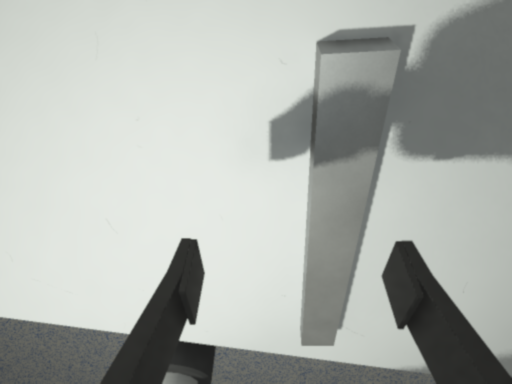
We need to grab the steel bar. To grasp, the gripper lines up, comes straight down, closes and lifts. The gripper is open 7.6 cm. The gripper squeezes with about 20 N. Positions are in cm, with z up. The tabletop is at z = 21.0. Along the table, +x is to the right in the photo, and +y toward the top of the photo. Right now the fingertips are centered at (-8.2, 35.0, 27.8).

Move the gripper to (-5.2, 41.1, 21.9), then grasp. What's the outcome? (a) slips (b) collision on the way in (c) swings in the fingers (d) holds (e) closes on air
c
